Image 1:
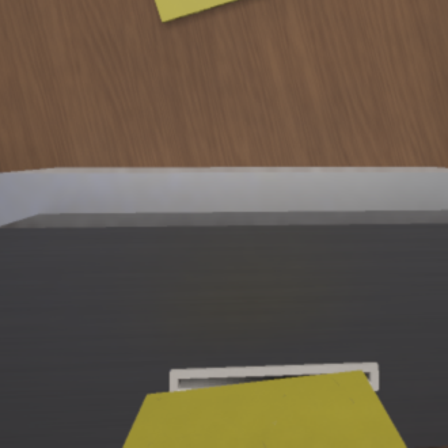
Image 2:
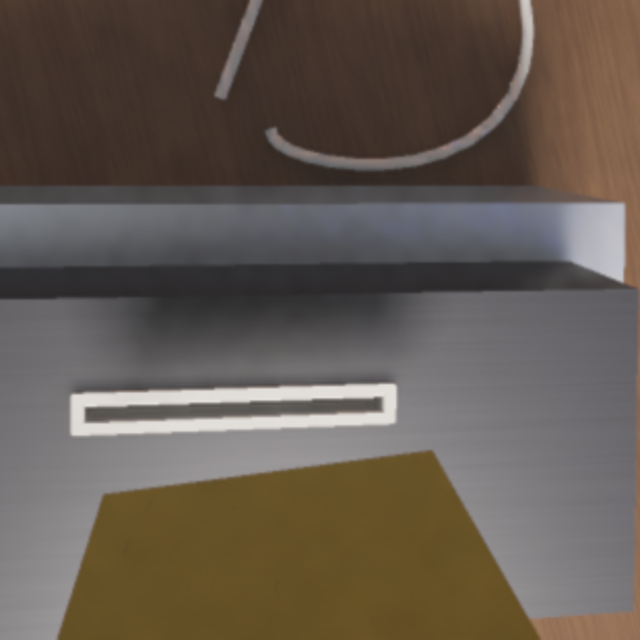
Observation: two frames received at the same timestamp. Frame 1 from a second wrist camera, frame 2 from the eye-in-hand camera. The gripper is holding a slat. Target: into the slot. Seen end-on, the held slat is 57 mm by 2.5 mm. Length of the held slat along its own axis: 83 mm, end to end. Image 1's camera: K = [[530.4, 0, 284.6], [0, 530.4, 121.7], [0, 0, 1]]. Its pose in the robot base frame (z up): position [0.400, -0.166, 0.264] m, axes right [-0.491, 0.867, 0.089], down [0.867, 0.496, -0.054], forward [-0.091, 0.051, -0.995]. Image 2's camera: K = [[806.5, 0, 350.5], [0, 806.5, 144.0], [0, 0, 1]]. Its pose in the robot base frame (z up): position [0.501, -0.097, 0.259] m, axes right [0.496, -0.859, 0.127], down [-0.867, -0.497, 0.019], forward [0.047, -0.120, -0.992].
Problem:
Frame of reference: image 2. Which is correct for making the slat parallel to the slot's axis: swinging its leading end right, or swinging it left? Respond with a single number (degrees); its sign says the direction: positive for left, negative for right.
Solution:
-1

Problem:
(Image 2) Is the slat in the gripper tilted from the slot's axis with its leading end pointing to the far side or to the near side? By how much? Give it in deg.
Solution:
2 degrees to the near side

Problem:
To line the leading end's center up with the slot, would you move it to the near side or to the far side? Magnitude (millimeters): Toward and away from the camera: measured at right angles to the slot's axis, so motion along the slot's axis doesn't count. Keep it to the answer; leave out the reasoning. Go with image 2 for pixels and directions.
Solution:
6.4 mm to the near side

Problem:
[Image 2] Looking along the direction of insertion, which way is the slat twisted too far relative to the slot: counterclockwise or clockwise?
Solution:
counterclockwise

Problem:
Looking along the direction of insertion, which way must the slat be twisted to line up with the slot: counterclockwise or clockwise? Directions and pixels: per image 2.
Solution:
clockwise
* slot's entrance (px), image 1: (275, 381)
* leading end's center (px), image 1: (256, 386)
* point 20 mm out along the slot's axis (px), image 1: (281, 414)
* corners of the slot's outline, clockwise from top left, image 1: (178, 379), (370, 372), (370, 382), (178, 389)
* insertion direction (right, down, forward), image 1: [-0.09, 0.05, 0.99]
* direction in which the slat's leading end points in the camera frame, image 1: [-0.07, 0.09, 0.99]
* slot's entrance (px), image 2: (237, 409)
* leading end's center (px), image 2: (273, 477)
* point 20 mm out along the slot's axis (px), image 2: (236, 449)
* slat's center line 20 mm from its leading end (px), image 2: (280, 540)
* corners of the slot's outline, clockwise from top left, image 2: (84, 407), (383, 397), (383, 411), (84, 421)
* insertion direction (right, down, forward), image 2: [-0.13, -0.02, 0.99]
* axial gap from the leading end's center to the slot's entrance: 17.3 mm
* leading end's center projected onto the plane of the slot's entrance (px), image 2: (270, 439)
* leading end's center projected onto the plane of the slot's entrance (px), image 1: (254, 360)
